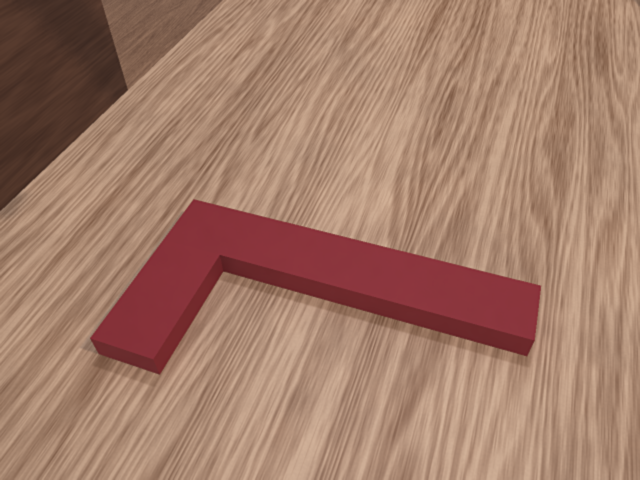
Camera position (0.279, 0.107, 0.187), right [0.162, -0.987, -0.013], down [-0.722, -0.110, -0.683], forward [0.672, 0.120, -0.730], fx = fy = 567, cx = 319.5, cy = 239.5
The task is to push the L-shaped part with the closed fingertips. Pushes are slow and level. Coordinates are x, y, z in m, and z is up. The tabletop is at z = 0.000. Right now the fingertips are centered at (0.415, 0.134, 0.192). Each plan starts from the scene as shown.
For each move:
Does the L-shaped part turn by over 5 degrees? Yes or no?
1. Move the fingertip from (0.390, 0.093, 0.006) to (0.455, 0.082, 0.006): Yes
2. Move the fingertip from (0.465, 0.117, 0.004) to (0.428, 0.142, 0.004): No
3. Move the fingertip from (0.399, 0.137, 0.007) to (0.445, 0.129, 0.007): Yes
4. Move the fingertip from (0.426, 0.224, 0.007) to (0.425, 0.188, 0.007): No
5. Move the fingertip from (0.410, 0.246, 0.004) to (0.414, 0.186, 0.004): No
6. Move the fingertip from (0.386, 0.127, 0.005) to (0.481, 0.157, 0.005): Yes
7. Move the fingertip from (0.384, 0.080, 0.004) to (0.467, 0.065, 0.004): Yes
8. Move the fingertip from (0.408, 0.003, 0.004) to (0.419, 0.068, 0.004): No
